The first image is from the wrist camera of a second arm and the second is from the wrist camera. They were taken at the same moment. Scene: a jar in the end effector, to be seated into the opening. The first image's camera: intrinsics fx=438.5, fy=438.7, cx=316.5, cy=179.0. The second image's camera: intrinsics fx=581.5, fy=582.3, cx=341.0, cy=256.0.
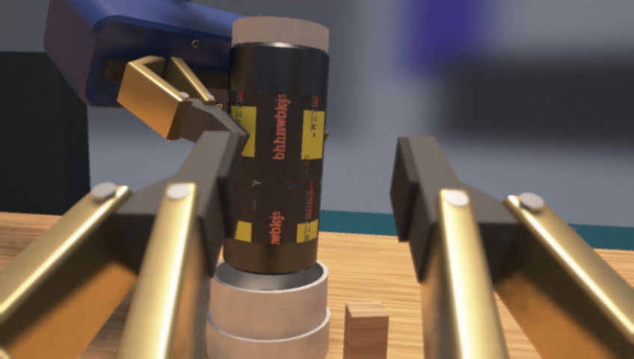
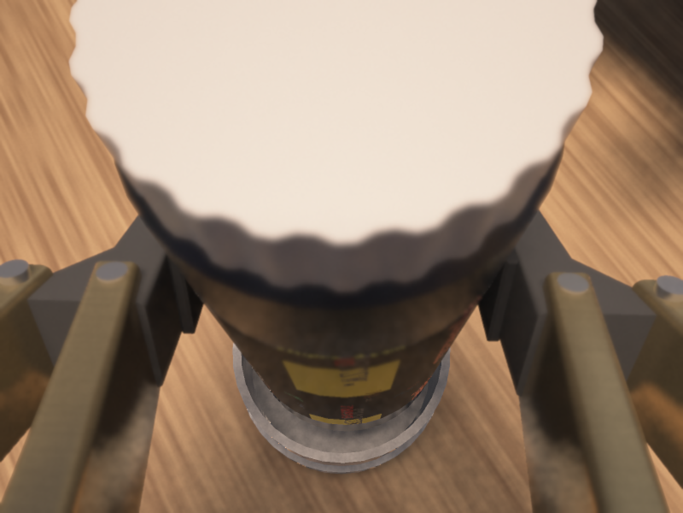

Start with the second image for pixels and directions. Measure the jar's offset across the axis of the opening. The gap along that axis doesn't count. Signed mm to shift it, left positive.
1.3 mm
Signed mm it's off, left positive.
-1.3 mm
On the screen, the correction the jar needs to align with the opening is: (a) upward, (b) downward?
(b) downward
